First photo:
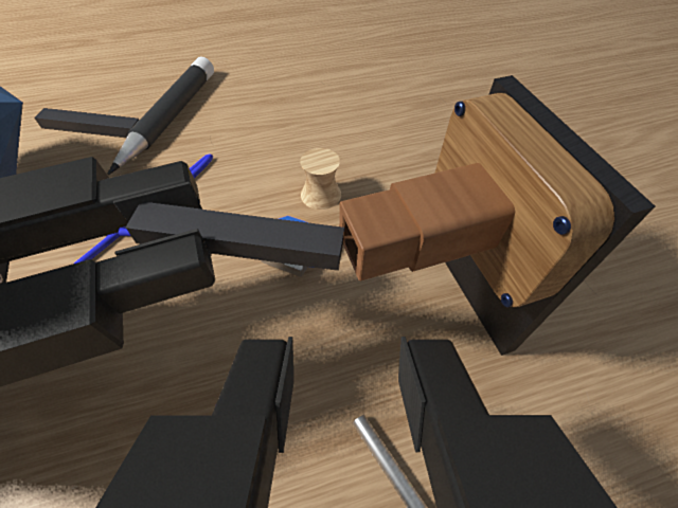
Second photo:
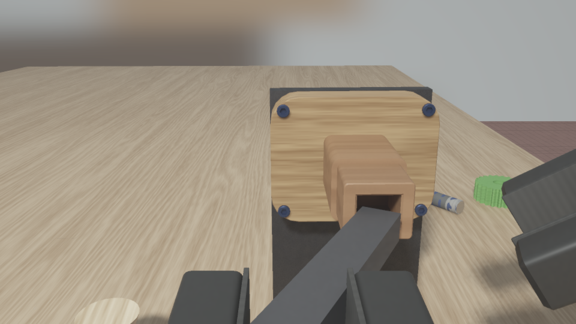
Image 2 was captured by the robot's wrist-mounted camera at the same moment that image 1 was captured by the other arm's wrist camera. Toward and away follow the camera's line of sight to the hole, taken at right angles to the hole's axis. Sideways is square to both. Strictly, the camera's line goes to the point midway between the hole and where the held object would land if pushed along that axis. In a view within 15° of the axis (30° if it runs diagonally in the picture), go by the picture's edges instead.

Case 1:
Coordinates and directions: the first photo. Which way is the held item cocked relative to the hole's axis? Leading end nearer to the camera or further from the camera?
nearer

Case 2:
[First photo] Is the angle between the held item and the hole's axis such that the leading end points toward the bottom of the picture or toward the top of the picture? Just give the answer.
down

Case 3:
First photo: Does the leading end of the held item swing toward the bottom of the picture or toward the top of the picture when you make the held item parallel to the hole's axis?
up

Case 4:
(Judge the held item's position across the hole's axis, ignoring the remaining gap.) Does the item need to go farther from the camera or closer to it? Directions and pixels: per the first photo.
Closer to the camera, by 2 mm.

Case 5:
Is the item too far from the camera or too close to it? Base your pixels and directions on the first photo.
Too far from the camera, by 2 mm.

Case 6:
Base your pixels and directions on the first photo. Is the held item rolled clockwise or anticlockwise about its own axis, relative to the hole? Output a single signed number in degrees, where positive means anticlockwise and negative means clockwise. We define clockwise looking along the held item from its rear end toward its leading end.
-1

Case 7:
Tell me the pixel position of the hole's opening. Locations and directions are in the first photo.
(349,242)

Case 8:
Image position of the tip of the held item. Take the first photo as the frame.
(341,249)

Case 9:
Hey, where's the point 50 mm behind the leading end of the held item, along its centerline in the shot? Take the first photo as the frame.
(205,231)

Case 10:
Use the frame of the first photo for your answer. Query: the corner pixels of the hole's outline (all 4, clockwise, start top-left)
(343,217), (357,248), (355,266), (342,236)

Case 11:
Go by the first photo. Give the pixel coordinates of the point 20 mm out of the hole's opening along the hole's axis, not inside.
(294,256)

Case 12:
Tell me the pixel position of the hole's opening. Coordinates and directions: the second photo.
(378,212)

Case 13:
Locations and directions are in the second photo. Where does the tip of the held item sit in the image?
(380,223)

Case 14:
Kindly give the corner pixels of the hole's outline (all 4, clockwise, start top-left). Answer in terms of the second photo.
(357,196), (401,195), (399,227), (356,228)

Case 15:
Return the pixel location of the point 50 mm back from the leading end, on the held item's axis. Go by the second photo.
(319,300)

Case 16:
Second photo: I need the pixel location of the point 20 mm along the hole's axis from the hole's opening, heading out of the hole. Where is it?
(391,239)

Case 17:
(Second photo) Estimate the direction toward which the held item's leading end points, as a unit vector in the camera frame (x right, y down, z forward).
[0.44, -0.25, 0.86]

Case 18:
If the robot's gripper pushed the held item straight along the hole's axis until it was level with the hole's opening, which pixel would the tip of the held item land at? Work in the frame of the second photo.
(378,219)

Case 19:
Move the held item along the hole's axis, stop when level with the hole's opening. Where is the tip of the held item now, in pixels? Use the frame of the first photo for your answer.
(349,246)
